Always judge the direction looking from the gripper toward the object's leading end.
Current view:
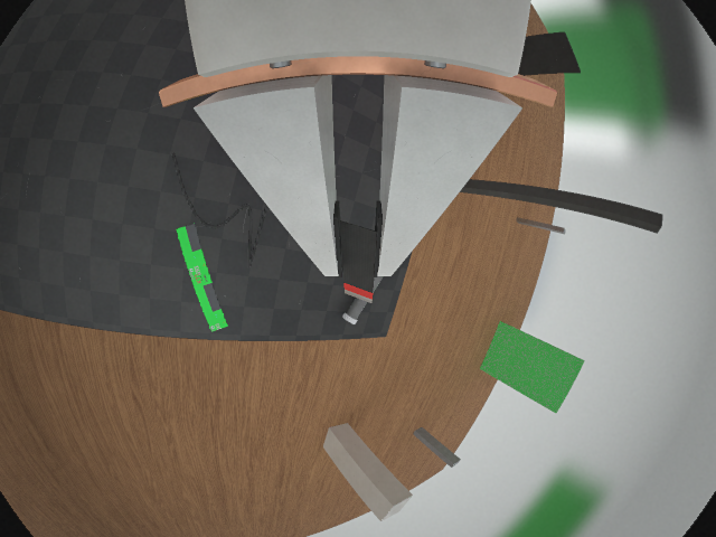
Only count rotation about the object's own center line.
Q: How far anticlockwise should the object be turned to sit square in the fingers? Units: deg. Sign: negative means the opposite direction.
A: 24
